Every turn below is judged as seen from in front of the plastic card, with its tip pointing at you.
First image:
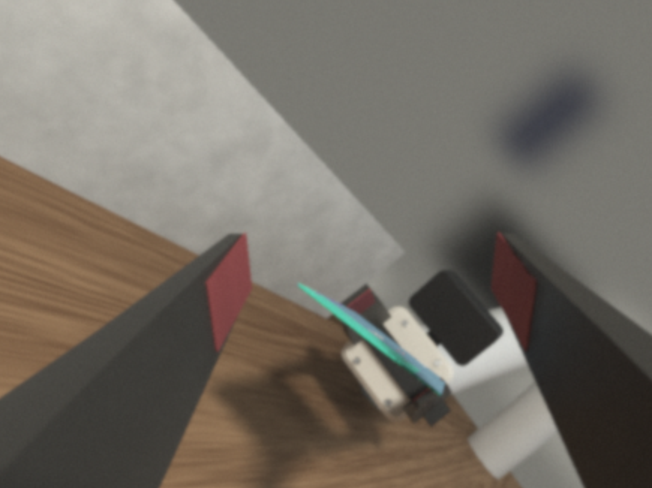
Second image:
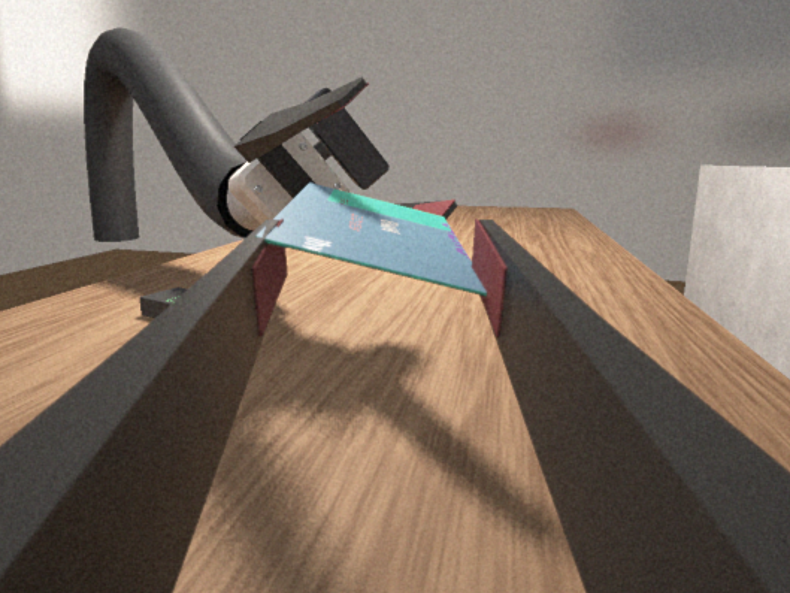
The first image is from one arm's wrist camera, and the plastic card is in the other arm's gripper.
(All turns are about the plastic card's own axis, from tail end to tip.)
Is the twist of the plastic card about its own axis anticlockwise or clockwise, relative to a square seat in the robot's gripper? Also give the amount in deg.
Anticlockwise, 14.5 deg
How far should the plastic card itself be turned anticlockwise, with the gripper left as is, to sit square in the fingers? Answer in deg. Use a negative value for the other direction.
-14.5
